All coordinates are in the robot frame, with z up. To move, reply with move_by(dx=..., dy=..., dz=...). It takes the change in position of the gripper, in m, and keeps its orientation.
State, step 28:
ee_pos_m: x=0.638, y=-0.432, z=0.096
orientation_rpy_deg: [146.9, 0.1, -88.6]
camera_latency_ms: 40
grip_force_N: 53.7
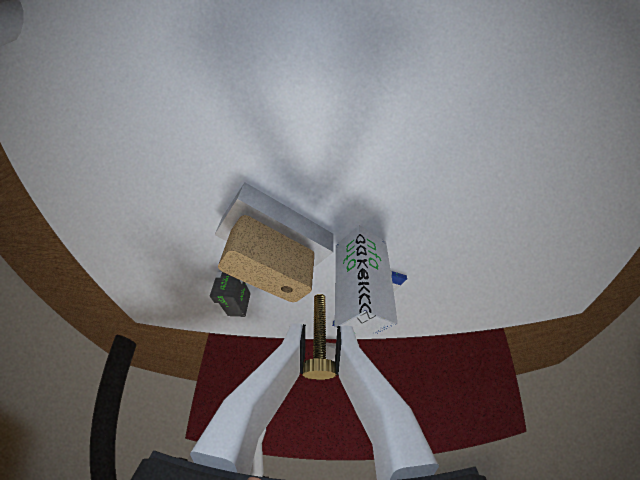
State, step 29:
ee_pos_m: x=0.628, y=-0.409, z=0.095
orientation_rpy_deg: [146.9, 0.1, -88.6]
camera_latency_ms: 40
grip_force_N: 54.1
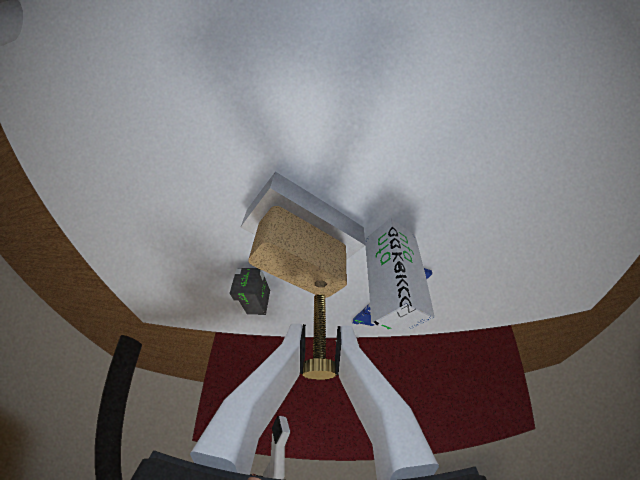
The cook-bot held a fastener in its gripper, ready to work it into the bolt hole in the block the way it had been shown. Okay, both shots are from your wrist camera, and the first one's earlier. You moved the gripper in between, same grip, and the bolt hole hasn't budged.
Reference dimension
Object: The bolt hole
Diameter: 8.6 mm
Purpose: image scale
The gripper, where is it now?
x=0.628, y=-0.409, z=0.095
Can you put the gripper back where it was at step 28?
move_by(dx=0.010, dy=-0.023, dz=0.001)
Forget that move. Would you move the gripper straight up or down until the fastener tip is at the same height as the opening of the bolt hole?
move_by(dx=0.000, dy=0.000, dz=-0.008)
